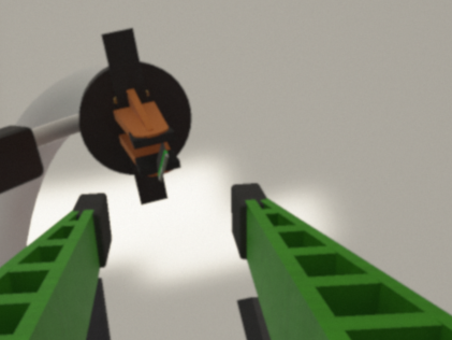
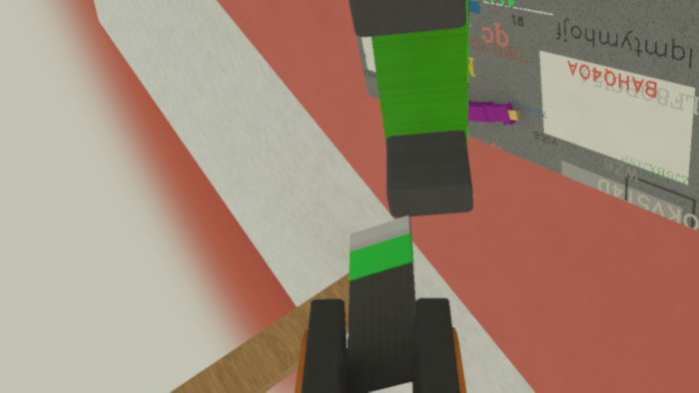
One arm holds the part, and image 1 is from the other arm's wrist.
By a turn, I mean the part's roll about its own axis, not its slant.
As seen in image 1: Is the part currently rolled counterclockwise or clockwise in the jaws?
clockwise
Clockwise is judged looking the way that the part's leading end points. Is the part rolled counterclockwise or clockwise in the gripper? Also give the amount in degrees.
25° counterclockwise
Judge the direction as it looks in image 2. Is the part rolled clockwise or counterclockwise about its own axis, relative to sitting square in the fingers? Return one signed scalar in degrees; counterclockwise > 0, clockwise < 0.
+25
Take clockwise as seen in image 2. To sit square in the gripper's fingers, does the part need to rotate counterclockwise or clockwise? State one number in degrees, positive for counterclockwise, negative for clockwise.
-25
